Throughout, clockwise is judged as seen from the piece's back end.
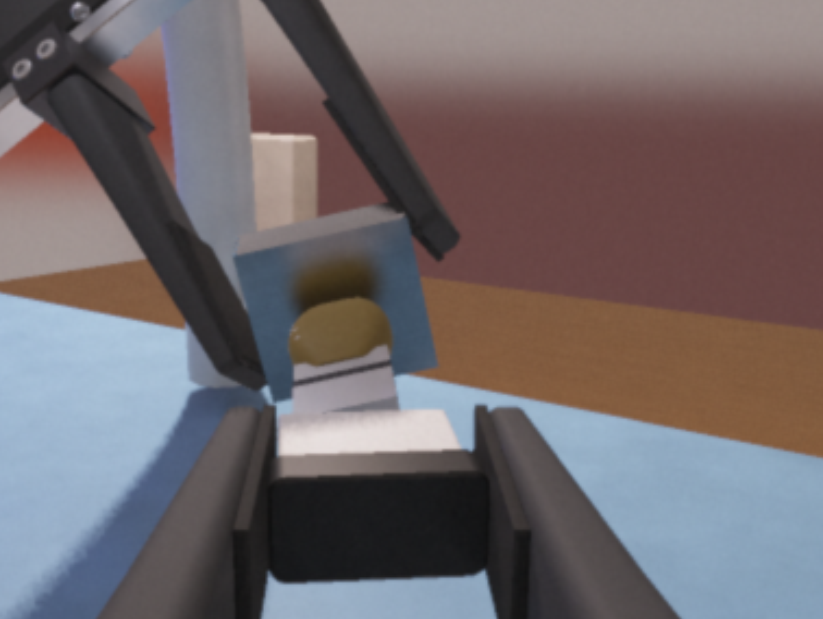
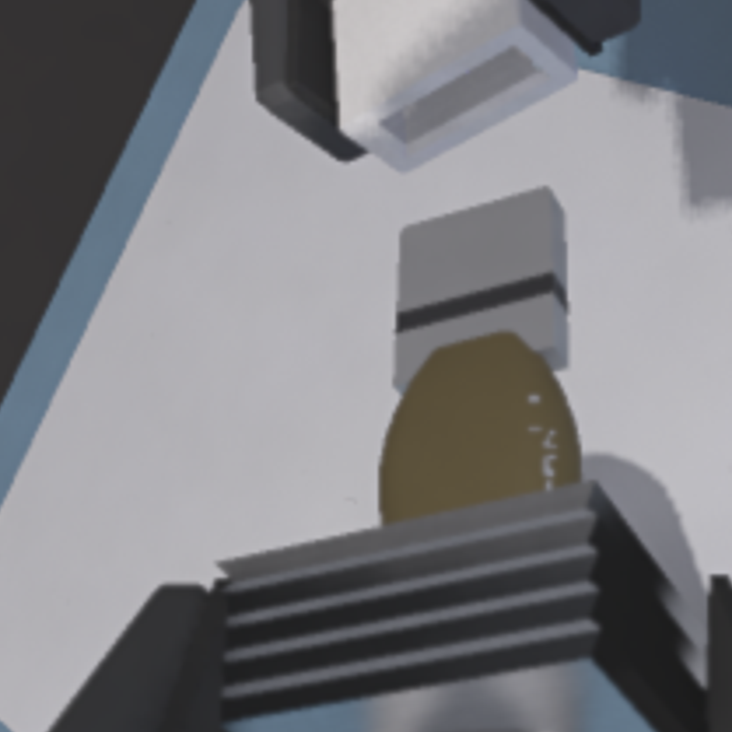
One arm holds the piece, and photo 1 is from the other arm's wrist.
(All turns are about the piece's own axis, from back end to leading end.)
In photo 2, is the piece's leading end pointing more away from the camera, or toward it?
Away
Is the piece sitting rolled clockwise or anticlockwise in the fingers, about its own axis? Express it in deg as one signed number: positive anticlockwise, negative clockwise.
24.8
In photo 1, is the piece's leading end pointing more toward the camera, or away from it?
Toward
